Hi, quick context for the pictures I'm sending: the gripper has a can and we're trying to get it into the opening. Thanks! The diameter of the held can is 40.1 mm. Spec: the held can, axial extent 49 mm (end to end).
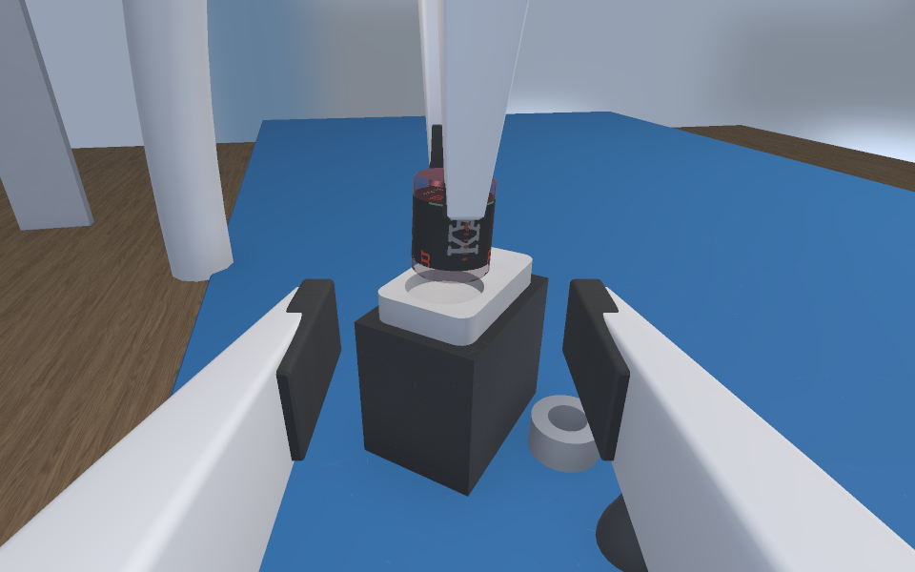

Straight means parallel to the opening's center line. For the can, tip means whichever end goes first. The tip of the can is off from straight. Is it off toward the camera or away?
toward

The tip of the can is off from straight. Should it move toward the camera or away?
away

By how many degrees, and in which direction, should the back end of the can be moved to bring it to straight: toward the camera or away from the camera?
3°, toward the camera

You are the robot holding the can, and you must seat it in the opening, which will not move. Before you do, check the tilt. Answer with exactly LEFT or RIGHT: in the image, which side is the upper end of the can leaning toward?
RIGHT

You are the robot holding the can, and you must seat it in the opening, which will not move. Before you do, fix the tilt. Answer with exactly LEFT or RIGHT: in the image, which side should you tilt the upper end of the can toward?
LEFT

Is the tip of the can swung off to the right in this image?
No.

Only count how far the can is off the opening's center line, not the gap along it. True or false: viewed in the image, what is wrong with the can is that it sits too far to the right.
True

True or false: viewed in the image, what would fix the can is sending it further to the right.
False

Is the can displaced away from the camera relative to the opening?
No
